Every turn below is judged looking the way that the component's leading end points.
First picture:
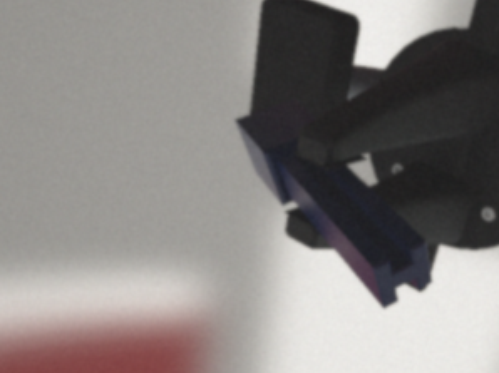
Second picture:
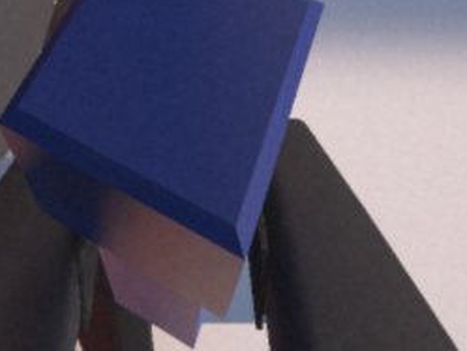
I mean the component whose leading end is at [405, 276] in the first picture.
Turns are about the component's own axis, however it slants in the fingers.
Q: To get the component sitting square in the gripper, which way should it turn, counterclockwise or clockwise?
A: counterclockwise
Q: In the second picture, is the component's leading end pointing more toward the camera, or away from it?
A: away
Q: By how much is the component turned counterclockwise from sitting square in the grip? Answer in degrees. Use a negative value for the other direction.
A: -25
